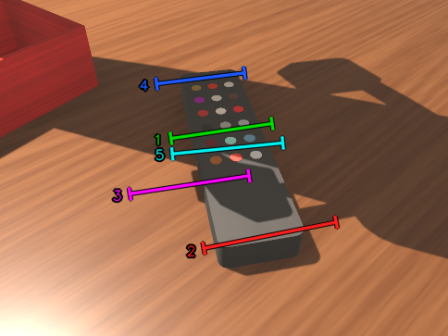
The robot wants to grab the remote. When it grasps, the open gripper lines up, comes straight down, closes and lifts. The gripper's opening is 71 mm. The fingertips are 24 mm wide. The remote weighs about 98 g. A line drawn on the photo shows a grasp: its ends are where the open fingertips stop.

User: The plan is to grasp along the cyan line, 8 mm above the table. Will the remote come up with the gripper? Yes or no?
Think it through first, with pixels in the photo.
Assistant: Open fingertips: (172, 153) and (282, 142)
Way in: clear.
The fingers overlap it by 10 mm from their tips.
Width at the pads: 43 mm
Once gripped, the pads press on it head-on.
Weight: about 98 g
Center of mass: (229, 147), 1 mm horizontally from the middle of where it's gripped
The pads can hold that.
Answer: Yes
